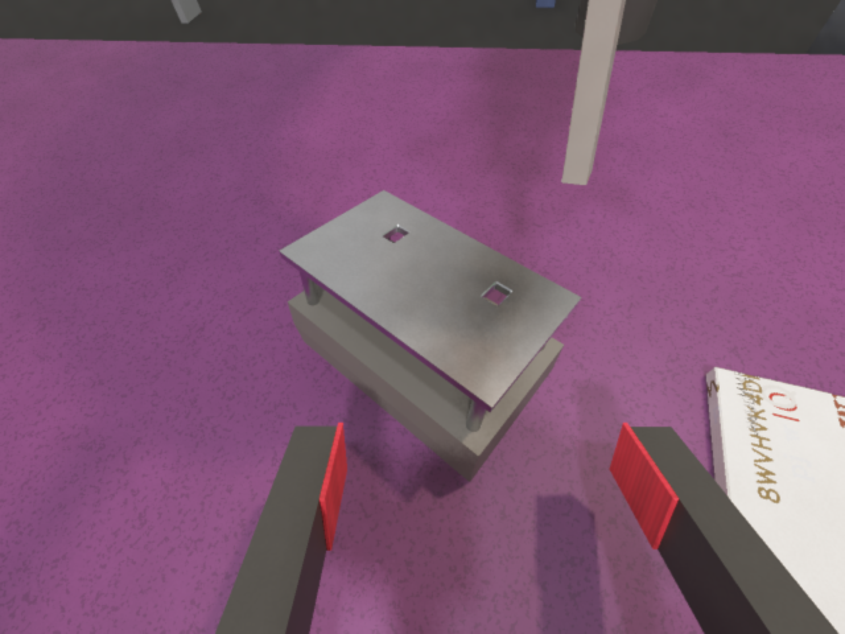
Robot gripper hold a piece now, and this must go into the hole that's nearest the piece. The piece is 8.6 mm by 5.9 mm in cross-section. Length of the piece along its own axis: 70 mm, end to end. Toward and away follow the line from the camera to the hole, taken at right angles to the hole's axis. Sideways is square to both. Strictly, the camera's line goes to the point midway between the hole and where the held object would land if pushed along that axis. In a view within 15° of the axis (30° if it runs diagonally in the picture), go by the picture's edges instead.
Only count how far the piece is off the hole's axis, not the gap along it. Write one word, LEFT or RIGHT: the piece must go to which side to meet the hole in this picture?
LEFT
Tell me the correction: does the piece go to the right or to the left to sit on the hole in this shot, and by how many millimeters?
To the left, 11.6 millimeters
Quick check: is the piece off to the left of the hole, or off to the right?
It's off to the right.
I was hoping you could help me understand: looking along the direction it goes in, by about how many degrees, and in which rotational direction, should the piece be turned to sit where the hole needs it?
15° clockwise
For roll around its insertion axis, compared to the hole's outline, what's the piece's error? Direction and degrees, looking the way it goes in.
Counterclockwise 15°
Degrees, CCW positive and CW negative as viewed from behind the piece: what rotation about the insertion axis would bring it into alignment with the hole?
-15°
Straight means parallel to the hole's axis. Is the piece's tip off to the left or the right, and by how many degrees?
The right, 10°
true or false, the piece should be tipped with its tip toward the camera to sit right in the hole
false
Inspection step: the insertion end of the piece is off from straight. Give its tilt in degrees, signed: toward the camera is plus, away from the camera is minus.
3°
